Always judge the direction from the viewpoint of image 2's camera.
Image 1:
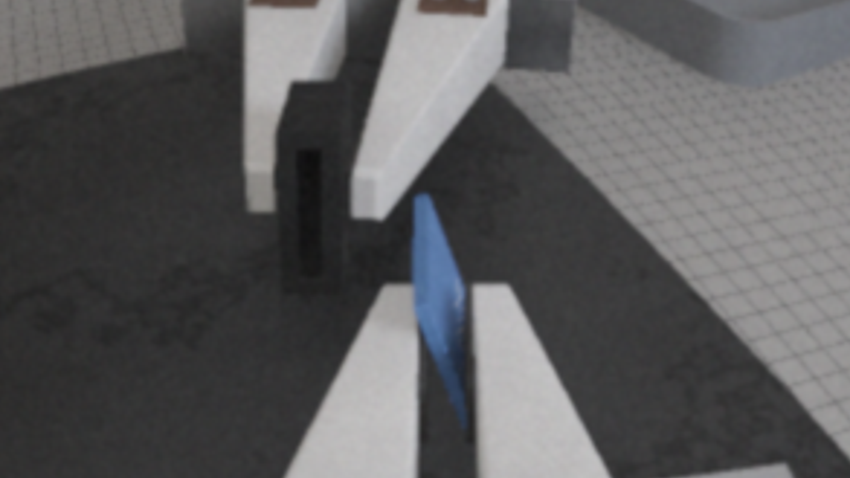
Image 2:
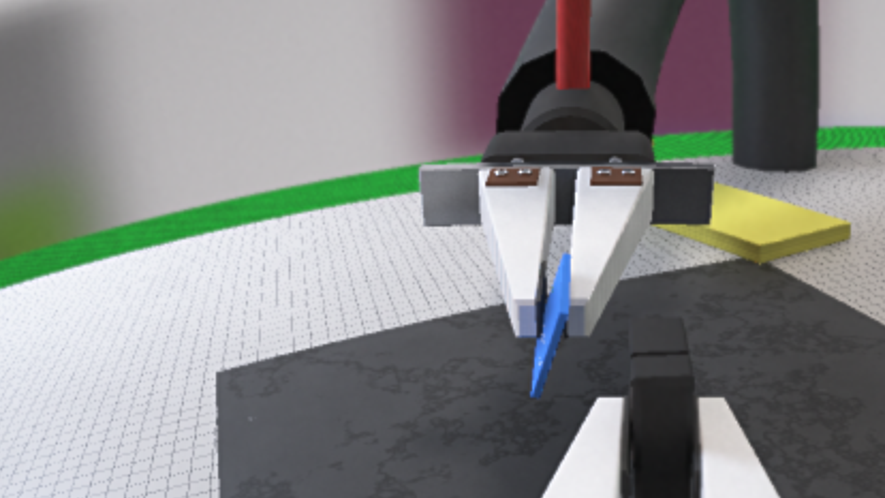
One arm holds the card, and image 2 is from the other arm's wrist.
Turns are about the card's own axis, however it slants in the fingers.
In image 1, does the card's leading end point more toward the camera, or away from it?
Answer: Away
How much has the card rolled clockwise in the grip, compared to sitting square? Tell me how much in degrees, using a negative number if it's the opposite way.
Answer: 18
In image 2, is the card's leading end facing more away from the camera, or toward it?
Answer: Toward
